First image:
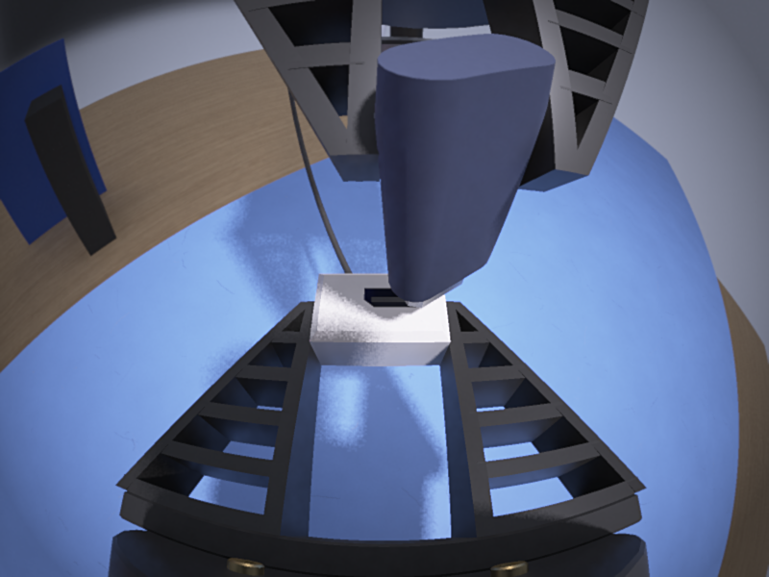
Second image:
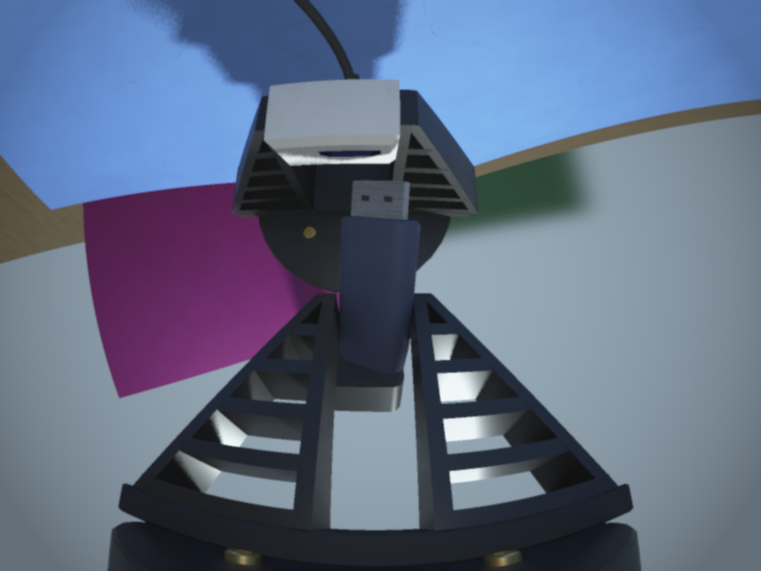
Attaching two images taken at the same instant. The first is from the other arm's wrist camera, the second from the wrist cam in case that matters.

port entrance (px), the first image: (396, 297)
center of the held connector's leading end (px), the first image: (436, 287)
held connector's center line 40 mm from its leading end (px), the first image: (468, 107)
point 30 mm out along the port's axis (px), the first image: (403, 186)
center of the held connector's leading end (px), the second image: (382, 181)
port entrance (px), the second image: (350, 153)
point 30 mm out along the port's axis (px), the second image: (348, 280)
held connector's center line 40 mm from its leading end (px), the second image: (372, 338)
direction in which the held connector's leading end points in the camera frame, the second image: [0.06, -0.97, -0.24]
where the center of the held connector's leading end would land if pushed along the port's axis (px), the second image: (382, 156)
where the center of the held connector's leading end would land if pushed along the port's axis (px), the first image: (432, 304)

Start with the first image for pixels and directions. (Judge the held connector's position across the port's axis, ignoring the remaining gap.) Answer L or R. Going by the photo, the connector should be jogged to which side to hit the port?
L

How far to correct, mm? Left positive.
7.9 mm

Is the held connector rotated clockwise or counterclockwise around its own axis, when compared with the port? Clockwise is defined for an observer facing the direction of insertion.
counterclockwise

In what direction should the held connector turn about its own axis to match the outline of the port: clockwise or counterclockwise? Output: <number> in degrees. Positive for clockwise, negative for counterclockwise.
30

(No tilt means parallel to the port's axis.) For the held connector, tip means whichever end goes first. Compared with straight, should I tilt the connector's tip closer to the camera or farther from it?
Closer to the camera.

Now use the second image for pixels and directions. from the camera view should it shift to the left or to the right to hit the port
to the left
